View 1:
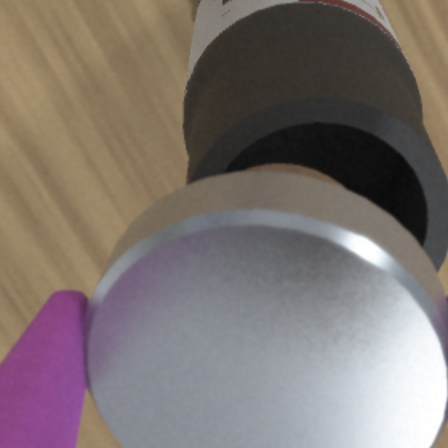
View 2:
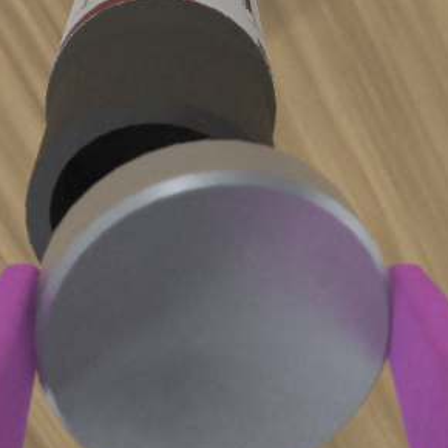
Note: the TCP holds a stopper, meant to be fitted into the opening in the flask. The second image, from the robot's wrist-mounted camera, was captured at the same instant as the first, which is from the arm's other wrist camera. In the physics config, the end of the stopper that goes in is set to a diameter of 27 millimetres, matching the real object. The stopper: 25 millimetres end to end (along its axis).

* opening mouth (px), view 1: (317, 224)
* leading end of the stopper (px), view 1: (283, 241)
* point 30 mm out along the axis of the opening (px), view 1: (341, 380)
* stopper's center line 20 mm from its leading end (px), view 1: (267, 350)
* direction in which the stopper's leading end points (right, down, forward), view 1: [0.13, -0.36, 0.92]
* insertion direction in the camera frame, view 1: [0.00, -0.31, 0.95]
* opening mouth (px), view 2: (155, 217)
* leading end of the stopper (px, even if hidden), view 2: (188, 224)
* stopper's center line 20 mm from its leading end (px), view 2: (213, 316)
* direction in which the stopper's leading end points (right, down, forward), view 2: [-0.13, -0.29, 0.95]
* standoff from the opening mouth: 2.8 mm
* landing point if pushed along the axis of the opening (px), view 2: (188, 212)
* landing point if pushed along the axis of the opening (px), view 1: (282, 229)
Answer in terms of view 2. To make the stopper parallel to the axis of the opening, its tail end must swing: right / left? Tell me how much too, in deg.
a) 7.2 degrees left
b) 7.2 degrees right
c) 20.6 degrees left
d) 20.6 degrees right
a
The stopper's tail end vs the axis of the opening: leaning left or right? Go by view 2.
right
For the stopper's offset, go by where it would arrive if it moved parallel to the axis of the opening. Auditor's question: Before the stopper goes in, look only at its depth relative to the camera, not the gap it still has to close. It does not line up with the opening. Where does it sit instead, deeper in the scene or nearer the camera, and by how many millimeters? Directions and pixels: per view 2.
Nearer the camera, 0.9 mm
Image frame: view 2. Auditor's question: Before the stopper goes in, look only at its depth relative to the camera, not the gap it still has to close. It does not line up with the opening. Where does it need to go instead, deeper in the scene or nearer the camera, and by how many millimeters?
Deeper in the scene, 0.9 mm
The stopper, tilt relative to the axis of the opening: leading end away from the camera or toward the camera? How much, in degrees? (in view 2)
away, 3.6 degrees
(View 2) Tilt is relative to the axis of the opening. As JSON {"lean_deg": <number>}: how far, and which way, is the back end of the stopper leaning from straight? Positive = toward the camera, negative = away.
{"lean_deg": 3.6}
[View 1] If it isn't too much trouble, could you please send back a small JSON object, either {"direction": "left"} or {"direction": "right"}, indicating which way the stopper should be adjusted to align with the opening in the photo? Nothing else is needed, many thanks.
{"direction": "right"}
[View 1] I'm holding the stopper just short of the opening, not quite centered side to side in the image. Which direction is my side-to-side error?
Leftward.
